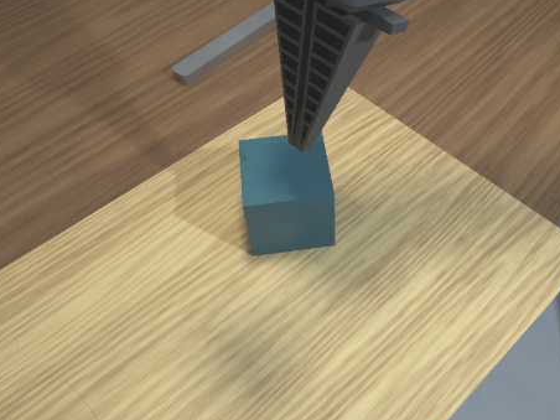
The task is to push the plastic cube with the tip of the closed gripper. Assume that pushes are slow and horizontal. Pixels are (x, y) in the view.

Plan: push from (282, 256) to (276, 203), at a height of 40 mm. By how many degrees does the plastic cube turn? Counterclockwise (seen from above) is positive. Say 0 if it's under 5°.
-12
